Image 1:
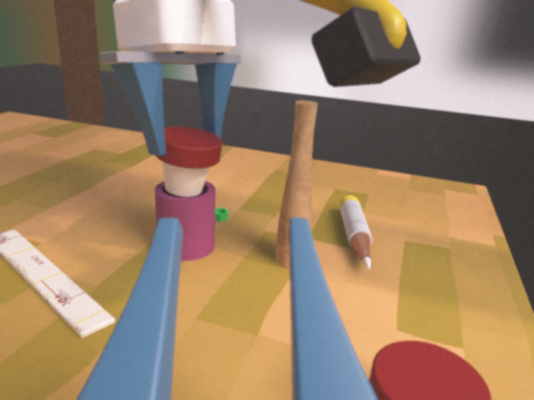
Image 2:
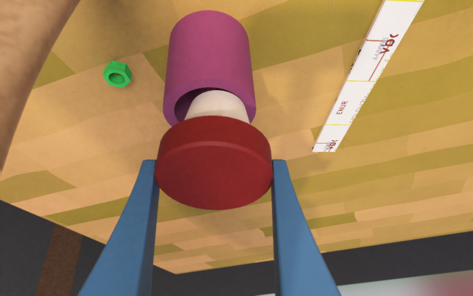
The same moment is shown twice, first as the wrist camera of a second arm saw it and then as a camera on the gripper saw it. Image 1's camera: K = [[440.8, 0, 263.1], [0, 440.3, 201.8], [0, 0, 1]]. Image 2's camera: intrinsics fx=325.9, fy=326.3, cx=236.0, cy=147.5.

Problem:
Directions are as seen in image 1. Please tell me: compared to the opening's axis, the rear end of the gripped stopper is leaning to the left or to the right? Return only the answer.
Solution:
Right

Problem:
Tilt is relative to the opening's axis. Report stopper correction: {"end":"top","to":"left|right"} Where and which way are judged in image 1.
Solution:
{"end":"top","to":"left"}

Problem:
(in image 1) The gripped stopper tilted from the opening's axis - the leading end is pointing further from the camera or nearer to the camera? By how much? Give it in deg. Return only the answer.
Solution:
2° further

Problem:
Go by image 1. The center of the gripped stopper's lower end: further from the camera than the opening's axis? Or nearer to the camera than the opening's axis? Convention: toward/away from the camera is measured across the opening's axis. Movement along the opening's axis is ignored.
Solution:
Nearer
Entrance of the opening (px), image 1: (185, 188)
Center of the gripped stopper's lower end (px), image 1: (183, 188)
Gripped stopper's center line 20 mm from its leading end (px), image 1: (186, 161)
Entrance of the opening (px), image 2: (210, 112)
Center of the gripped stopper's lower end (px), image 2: (217, 111)
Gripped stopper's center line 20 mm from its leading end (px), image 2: (215, 146)
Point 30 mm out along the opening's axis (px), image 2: (210, 169)
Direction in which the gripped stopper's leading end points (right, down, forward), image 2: [0.00, -0.77, 0.64]
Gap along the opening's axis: 2 mm
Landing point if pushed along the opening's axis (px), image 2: (217, 109)
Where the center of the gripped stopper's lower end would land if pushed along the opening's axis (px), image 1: (183, 190)

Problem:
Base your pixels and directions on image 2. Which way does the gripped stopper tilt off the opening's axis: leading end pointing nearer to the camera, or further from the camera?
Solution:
Further

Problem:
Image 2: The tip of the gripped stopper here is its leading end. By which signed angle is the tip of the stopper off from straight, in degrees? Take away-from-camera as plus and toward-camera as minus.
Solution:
+6°
